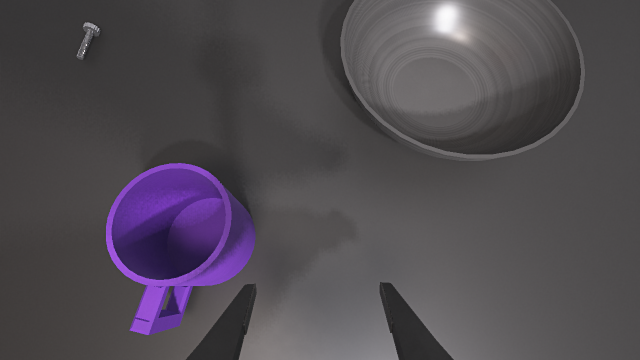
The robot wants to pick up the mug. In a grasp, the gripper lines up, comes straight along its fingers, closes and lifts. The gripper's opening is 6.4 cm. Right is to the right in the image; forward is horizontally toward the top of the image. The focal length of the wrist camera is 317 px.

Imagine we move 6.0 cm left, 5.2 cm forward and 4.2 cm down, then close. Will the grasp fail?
No.

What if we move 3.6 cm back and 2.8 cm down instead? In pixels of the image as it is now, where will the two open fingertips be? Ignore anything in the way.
(261, 353) and (374, 352)

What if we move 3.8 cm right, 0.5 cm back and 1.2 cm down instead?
(328, 297) and (443, 295)
